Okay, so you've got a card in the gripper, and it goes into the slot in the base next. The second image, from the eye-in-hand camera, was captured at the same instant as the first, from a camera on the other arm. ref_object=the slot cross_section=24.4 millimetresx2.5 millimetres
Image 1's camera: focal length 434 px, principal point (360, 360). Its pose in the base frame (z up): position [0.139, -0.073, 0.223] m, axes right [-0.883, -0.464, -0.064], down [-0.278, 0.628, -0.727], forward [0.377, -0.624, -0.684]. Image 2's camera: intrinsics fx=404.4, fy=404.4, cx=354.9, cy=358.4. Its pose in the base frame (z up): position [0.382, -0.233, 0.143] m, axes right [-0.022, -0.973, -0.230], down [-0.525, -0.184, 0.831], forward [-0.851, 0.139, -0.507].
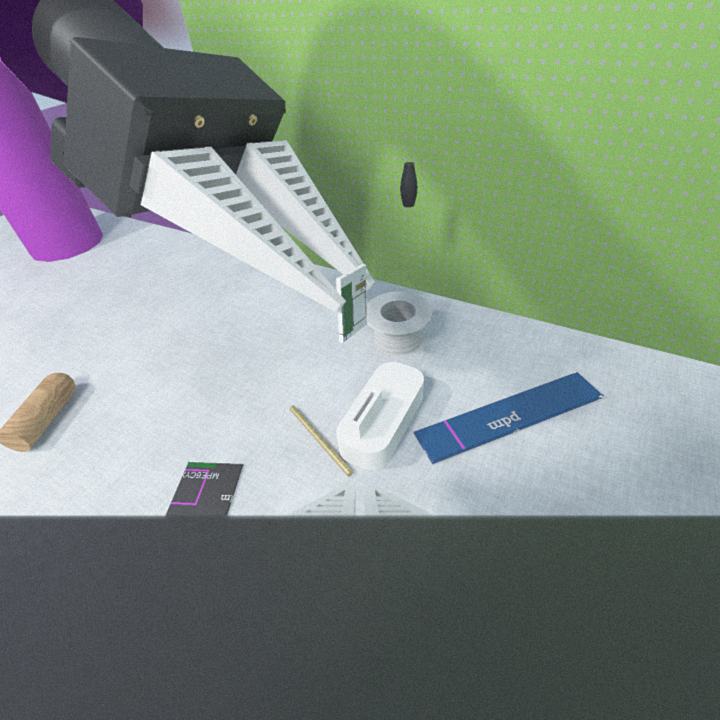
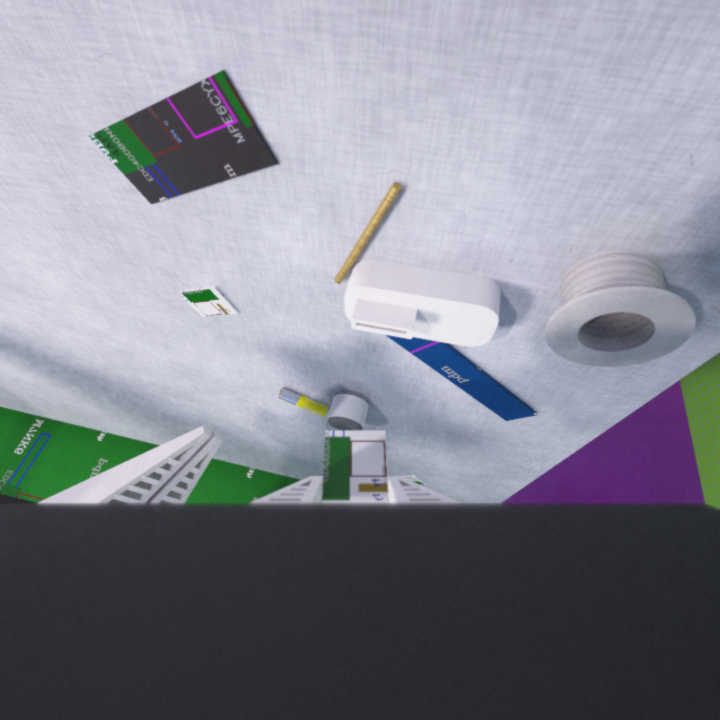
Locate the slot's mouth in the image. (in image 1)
(364, 405)
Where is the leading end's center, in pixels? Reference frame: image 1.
(353, 333)
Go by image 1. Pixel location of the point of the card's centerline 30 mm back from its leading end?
(351, 275)
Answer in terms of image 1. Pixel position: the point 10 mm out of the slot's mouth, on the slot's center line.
(363, 394)
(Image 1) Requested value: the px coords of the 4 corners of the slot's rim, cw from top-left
(372, 390), (376, 392), (356, 421), (353, 419)
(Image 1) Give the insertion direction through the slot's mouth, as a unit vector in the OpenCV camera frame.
[0.06, 0.73, 0.68]
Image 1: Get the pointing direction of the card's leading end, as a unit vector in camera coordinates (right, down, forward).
[0.02, 0.87, 0.49]
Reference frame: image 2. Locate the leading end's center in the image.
(355, 431)
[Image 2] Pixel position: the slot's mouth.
(381, 329)
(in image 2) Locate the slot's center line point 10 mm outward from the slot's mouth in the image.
(377, 346)
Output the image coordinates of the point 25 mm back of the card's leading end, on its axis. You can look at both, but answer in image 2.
(355, 493)
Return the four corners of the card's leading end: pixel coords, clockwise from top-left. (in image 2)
(325, 430), (385, 430), (385, 432), (325, 432)
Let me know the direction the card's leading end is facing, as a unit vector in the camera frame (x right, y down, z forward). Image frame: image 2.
[0.00, -0.81, 0.59]
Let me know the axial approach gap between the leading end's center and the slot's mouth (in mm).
53.8 mm
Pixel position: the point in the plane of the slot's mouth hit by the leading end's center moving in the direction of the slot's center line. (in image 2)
(381, 325)
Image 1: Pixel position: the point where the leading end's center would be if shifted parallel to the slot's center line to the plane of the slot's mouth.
(360, 403)
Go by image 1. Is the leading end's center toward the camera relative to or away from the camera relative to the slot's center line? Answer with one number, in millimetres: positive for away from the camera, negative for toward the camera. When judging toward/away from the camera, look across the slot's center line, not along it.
1.5
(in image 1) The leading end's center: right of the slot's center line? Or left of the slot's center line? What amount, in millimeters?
Left, 2.5 mm
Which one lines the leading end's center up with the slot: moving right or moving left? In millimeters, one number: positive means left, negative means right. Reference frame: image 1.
-2.5
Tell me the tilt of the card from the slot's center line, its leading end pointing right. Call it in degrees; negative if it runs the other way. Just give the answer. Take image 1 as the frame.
-3
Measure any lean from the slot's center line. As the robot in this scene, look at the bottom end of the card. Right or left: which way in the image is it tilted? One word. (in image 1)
left
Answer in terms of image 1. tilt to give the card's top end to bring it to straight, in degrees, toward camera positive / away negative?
+14°
